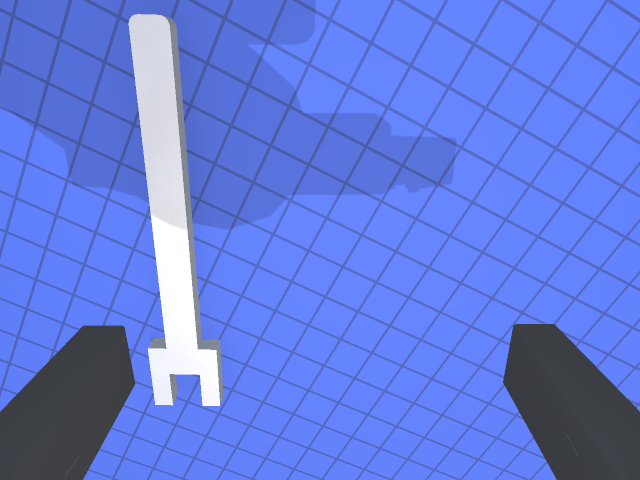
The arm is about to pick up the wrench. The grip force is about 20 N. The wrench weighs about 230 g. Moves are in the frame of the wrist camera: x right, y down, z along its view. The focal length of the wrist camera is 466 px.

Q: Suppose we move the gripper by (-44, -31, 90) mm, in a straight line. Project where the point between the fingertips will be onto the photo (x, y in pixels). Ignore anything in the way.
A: (209, 221)

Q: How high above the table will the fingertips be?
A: 27 mm

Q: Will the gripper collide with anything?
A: No.
